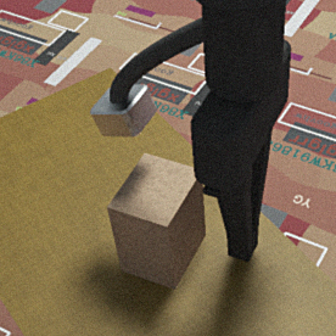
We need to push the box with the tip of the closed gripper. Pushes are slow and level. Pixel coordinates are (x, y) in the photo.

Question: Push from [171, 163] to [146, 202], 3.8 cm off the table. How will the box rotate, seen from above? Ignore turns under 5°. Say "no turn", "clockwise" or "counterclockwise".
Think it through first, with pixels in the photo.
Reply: In the photo, it goes mostly down.
The center of mass is at [160, 222].
The push's line passes left of the center of mass.
Pushing down, left of the center of mass, turns it counterclockwise.
Answer: counterclockwise
